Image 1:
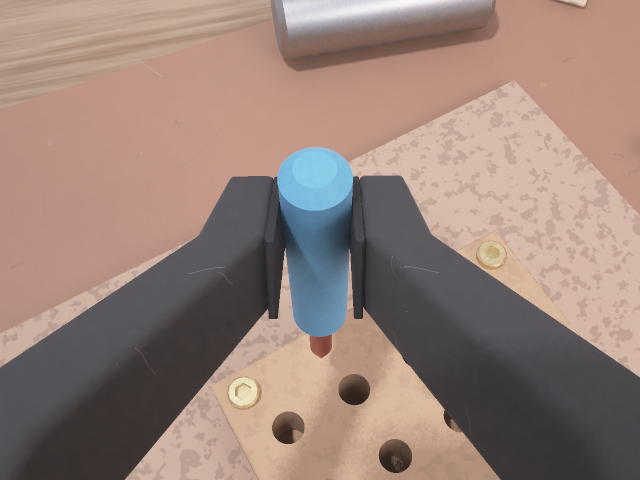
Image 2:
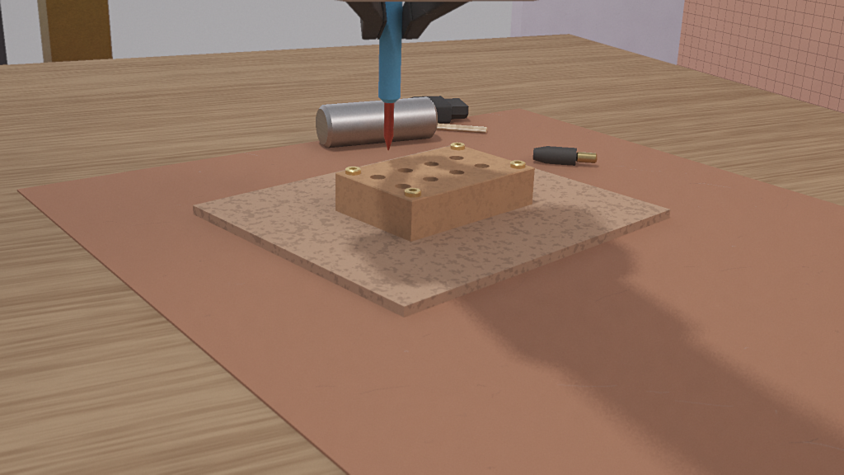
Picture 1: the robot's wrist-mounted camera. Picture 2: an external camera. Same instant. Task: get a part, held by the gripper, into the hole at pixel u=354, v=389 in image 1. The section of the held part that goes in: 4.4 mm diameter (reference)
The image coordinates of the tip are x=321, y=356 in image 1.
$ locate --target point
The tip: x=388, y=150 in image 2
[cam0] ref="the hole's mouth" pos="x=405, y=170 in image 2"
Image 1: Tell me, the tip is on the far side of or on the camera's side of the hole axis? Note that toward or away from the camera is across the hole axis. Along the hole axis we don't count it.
Far side
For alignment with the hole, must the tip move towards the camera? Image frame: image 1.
Yes
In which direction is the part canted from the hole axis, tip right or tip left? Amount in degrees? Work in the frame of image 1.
0.0°
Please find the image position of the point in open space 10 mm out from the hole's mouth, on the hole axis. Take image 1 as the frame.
x=355, y=374
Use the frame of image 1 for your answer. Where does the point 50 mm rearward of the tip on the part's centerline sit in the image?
x=317, y=241
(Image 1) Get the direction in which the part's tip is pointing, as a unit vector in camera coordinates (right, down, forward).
[0.01, 0.48, 0.88]
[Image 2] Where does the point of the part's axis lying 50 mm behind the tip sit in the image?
x=390, y=36
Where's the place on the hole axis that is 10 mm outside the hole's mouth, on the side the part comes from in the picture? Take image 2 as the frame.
x=405, y=148
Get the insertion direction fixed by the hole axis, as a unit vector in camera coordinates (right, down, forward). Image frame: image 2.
[-0.03, 0.93, 0.36]
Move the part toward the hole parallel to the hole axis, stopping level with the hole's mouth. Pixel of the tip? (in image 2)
x=388, y=168
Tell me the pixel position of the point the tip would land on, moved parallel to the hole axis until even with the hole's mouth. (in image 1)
x=321, y=369
